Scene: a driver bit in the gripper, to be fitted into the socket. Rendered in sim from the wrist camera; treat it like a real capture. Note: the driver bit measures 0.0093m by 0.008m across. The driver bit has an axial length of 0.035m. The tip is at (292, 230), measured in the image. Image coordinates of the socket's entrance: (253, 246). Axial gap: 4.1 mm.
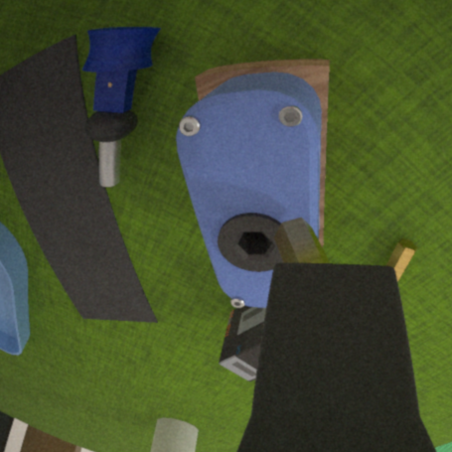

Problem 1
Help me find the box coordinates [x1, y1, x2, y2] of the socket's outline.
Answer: [237, 234, 270, 257]

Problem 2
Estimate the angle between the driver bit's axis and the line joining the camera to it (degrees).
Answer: 45

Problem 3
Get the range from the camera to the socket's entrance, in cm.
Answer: 8.4 cm

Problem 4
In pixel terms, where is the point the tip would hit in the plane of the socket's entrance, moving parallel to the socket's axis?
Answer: (293, 220)

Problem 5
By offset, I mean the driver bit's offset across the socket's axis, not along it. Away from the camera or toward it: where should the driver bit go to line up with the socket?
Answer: Away from it

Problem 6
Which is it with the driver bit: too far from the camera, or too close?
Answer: Too close to the camera, 10.9 mm.

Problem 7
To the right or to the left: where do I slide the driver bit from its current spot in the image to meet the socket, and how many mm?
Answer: To the left, 8.6 mm

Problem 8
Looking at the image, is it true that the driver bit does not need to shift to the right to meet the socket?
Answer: Yes

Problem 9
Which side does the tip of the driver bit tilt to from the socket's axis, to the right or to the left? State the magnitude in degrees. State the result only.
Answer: 22° left
